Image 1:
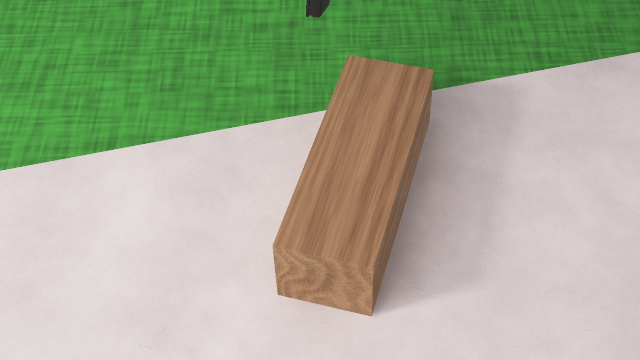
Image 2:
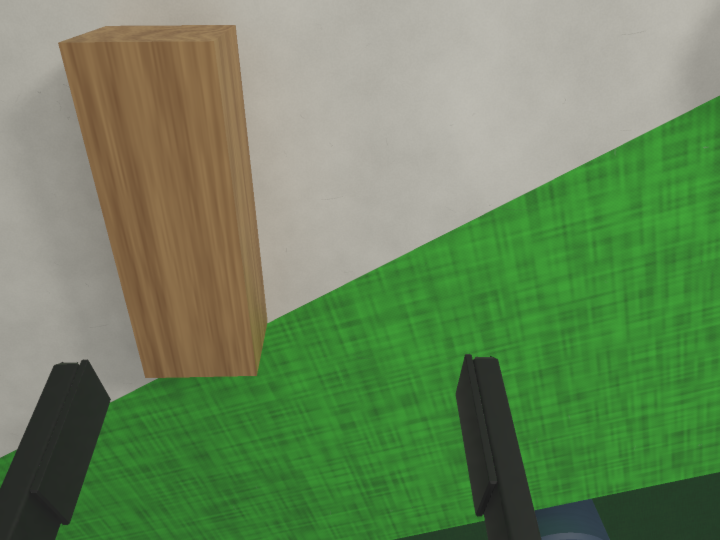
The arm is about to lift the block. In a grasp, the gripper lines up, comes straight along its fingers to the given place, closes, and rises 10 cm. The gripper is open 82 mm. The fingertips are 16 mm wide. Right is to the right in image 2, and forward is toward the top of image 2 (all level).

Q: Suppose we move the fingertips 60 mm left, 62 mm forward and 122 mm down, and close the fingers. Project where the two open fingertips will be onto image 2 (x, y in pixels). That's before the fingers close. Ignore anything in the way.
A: (19, 19) and (250, 19)

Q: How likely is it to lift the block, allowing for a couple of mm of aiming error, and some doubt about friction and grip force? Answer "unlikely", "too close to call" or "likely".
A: too close to call

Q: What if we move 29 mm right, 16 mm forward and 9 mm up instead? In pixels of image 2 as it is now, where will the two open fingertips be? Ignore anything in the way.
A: (210, 345) and (616, 340)
